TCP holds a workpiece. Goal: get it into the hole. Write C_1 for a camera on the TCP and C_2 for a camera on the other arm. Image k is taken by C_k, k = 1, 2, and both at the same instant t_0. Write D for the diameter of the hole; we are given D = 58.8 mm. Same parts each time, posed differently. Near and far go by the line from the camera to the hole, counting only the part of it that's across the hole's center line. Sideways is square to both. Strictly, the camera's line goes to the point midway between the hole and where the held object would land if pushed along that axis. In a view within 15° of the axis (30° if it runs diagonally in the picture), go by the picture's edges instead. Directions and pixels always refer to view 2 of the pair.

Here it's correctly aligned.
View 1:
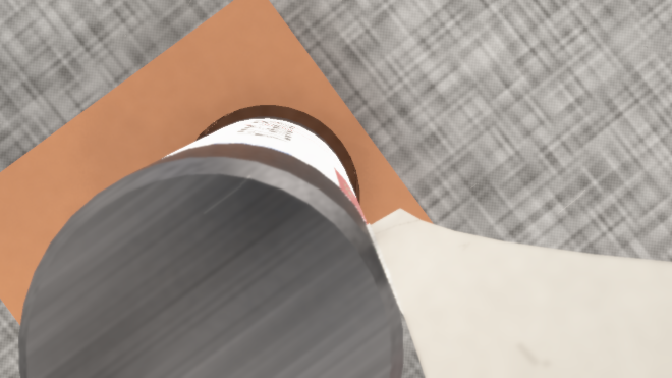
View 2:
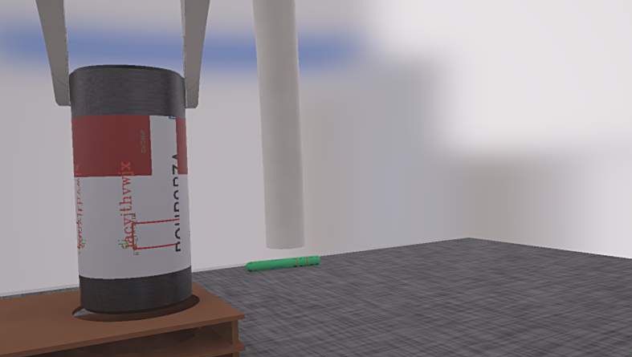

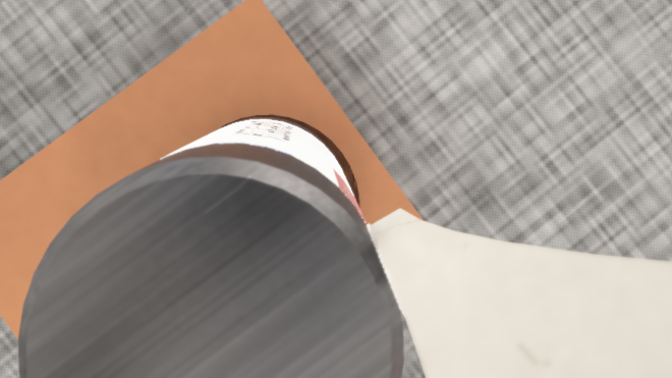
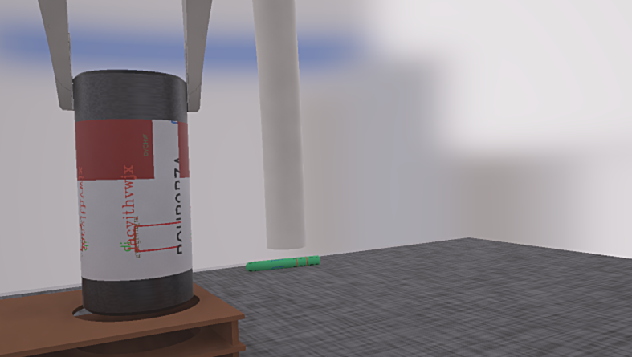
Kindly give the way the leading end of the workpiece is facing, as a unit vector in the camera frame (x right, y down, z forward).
[0.02, 1.00, 0.05]

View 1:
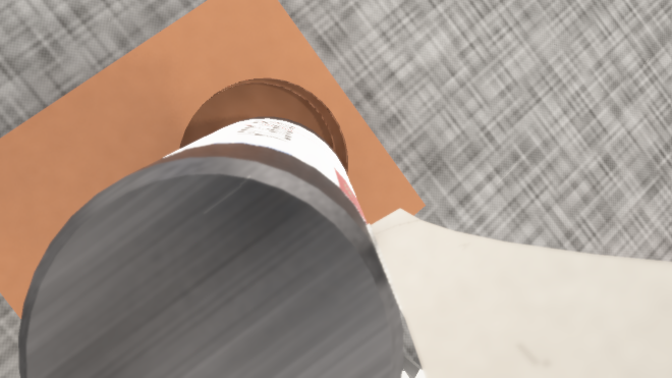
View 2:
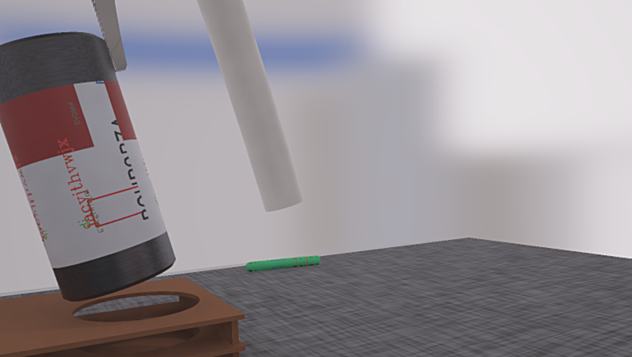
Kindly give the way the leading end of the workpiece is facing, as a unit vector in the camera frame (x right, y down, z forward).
[0.27, 0.96, 0.12]

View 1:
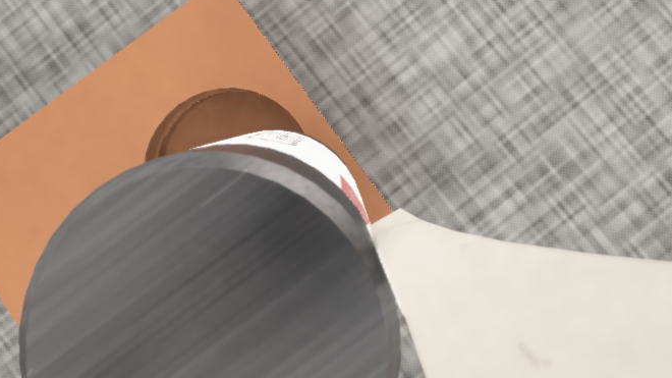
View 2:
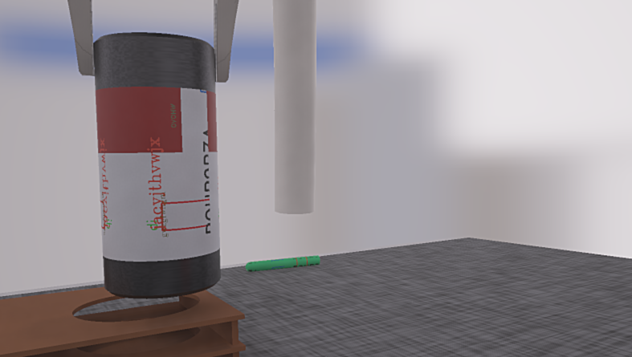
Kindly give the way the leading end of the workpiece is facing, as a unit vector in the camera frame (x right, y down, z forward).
[0.01, 1.00, 0.08]

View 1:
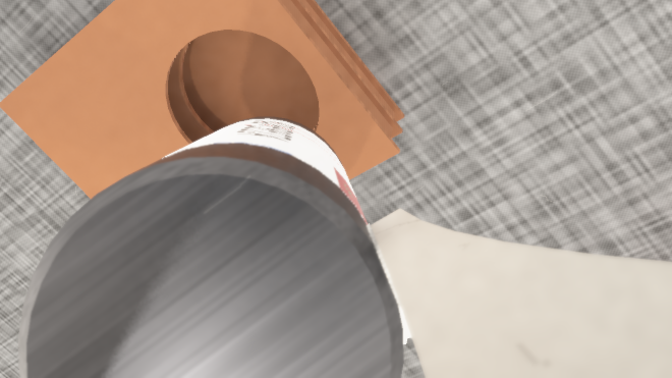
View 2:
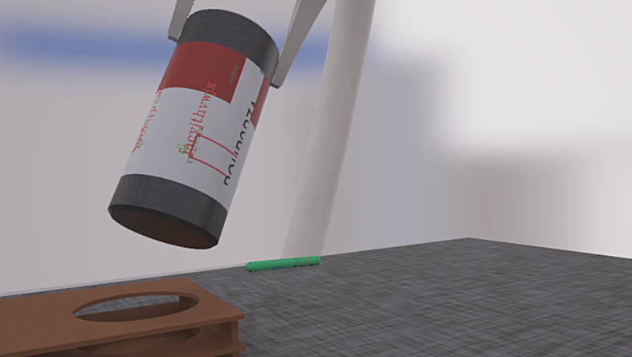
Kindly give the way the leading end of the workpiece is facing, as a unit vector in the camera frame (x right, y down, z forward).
[-0.22, 0.90, -0.37]

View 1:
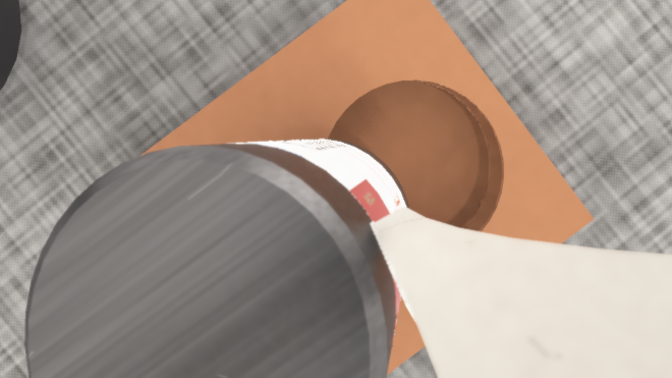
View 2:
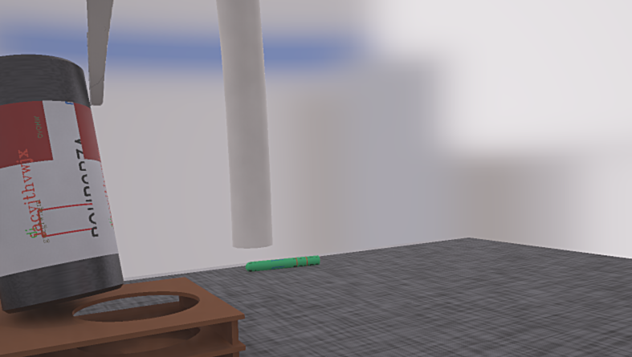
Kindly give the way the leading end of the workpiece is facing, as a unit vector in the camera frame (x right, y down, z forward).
[0.21, 0.98, -0.05]
